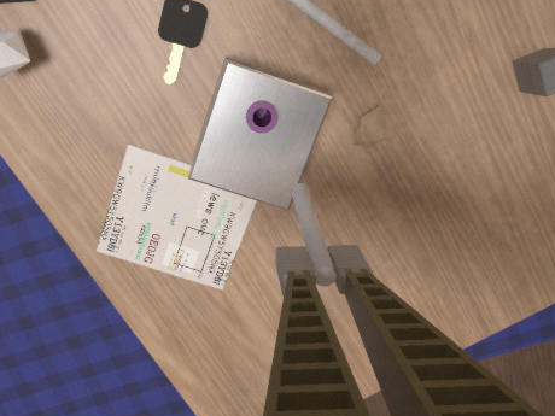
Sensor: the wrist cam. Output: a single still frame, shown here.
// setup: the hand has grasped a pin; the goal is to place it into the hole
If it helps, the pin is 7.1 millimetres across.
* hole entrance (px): [262, 117]
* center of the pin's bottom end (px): [299, 190]
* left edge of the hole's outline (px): [252, 117]
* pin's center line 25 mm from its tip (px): [307, 216]
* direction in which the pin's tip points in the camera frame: [0.00, -0.42, 0.91]
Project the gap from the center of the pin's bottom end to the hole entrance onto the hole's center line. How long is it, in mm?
Unclear from nearly end-on: about 18 to 46 mm. A look from the side would settle it.
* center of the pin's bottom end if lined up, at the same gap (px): [269, 131]
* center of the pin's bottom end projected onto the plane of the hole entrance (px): [288, 168]
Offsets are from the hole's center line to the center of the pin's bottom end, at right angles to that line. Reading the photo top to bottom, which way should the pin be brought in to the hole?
Toward the top
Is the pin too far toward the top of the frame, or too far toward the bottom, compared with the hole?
Too far toward the bottom
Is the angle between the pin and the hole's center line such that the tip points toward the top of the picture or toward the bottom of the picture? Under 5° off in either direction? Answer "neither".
up
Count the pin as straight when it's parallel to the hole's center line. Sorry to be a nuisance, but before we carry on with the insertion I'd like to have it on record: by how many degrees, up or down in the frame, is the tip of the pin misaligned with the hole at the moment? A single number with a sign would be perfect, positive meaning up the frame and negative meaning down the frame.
+8°
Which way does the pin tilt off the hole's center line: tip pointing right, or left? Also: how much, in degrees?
1° right
